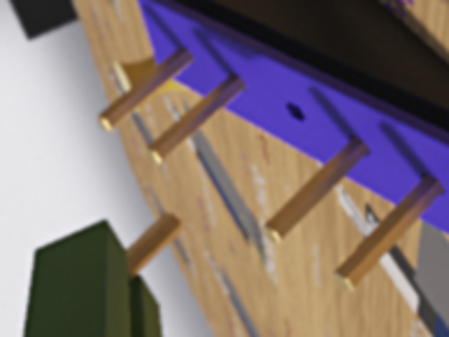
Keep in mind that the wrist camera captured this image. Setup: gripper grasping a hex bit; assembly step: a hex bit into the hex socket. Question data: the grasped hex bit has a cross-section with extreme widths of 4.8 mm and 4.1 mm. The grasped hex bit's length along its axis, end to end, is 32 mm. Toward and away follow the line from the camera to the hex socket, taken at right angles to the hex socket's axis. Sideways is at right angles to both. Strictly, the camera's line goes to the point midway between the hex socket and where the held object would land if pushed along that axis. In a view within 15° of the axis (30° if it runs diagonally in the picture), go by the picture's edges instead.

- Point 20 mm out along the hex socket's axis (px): [229, 172]
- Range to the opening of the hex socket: 19.9 cm
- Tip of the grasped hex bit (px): [174, 220]
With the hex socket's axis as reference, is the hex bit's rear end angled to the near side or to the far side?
Near side
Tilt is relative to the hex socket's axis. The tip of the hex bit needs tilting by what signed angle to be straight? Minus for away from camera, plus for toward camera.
+9.9°
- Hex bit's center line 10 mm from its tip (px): [140, 253]
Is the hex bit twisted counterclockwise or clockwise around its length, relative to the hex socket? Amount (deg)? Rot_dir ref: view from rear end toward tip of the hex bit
Hard to tell from this view: probably between 3.0 degrees clockwise and 40.0 degrees counterclockwise. A closer look or another angle would help.
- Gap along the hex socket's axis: 35 mm
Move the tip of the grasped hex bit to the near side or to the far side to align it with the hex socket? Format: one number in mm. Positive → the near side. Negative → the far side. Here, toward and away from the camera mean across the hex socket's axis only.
1
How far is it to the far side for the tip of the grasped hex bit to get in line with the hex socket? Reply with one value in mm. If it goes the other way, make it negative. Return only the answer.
-1
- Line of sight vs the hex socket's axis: 62.2 degrees
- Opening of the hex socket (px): [295, 111]
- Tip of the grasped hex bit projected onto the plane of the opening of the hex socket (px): [291, 111]
